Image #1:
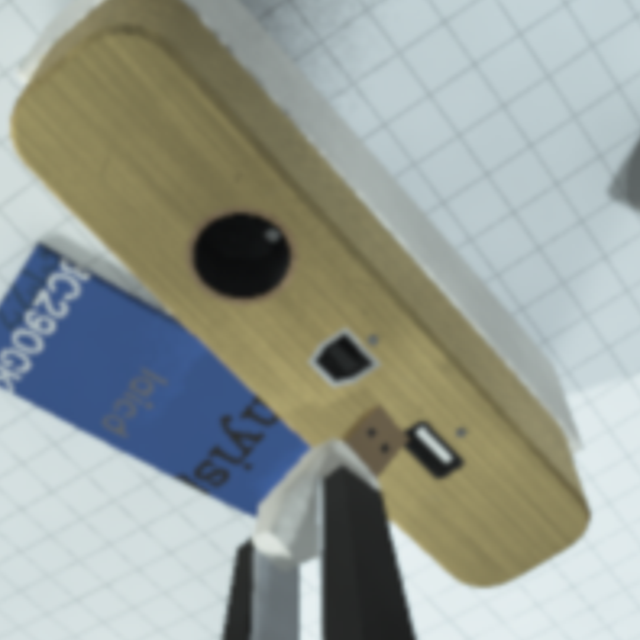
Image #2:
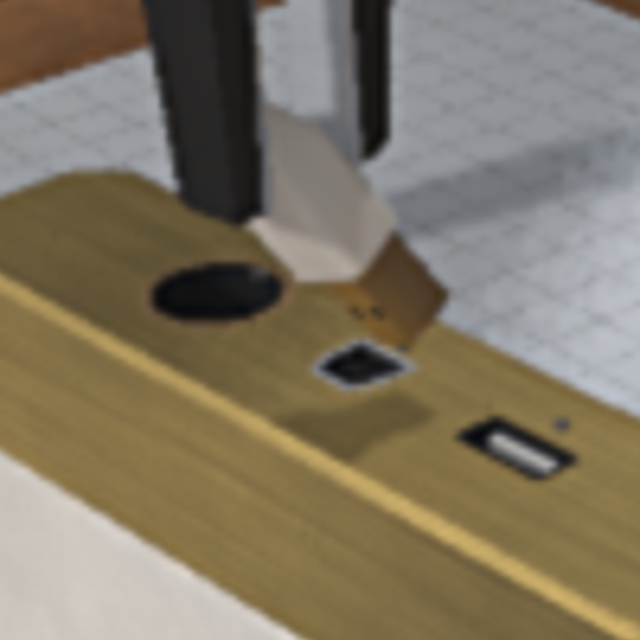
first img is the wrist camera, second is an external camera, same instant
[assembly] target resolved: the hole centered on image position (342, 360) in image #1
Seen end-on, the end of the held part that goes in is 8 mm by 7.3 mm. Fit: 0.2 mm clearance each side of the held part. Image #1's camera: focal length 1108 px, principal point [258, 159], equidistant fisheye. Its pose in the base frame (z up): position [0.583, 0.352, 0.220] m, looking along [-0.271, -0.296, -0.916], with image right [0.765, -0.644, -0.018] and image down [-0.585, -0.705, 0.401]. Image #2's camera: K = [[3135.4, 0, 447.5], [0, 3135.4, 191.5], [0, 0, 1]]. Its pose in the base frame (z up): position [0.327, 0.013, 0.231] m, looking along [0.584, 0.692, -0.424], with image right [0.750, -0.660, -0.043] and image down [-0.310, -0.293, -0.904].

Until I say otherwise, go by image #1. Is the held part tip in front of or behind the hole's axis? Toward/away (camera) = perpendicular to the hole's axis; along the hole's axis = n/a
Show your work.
Image #1: tip at [381, 426], hole at [342, 360]
Image #2: tip at [413, 322], hole at [359, 366]
Let g be the gap along the axis, d the offset away from image #1's camera, and s the offset to the right in image #1
s ≈ 5.6 mm
In image #1 it looks 12.0 mm out along the axis: 0.56 g + 0.83 d - 0.02 s = 12.0
In image #2 it looks 4.5 mm out along the axis: 0.88 g - 0.47 d + 0.05 s = 4.5
Solving: g = 9.3 mm, d = 8.3 mm
Final answer: behind
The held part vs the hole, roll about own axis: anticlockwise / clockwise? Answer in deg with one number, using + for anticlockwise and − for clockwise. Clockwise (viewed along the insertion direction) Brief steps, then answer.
Across its tip, its midline runs from [367, 409] to [396, 444]
Matched to the hole, that would run from [369, 408] to [394, 444]
So it's rolled about 8° anticlockwise
Final answer: +8
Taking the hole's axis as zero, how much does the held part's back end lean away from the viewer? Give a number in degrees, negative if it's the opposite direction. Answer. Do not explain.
+2
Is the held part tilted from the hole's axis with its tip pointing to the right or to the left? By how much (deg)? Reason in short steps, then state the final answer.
Tip at [381, 426]
30 mm back along its center line: [284, 540]
If it were straight, that would be at [396, 547]
The difference has a component of 111.7 px to the left
At about 6.66 px/mm, that's 111.7 / 6.66 = 16.8 mm
Its back end leans asin(16.8 / 30) = 34° that way, so its tip points to the right
Final answer: 34° right
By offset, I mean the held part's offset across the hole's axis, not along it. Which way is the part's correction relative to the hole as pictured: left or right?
Left
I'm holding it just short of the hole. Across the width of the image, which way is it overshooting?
To the right.
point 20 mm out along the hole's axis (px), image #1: [348, 430]
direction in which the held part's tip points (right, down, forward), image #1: [0.56, -0.43, 0.71]
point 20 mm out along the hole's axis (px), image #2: [349, 209]
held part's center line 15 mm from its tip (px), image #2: [333, 231]
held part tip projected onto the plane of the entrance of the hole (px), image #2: [417, 395]
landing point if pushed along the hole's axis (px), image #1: [377, 395]
